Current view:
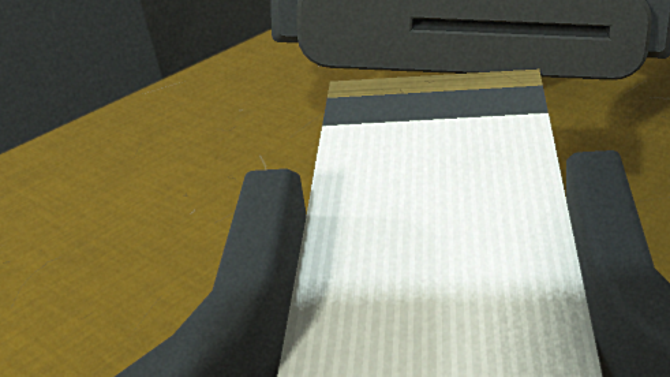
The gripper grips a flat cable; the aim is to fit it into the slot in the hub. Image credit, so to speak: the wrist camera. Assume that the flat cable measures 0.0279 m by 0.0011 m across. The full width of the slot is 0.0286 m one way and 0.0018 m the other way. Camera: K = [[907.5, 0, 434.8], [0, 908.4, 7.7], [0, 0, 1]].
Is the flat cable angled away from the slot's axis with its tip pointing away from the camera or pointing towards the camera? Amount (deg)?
7° towards
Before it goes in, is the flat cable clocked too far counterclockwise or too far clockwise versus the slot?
counterclockwise
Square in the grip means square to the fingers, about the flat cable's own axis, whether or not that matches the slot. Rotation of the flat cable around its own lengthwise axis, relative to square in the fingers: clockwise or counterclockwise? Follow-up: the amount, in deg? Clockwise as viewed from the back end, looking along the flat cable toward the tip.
0°
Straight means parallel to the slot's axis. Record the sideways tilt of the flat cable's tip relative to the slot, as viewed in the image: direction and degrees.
Left, 2°
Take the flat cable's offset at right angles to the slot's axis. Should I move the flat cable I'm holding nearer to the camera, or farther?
I should move it nearer.
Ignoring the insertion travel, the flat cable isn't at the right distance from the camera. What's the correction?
Bring it closer to the camera.
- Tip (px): (434, 78)
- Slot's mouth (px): (510, 28)
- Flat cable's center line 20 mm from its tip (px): (435, 172)
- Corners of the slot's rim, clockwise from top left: (412, 18), (610, 27), (609, 38), (412, 30)
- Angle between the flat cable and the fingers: 0°
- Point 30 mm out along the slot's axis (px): (524, 126)
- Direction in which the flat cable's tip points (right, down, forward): [-0.01, -0.46, 0.89]
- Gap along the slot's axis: 1.20 cm
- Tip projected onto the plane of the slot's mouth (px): (437, 44)
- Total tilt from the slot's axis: 7°
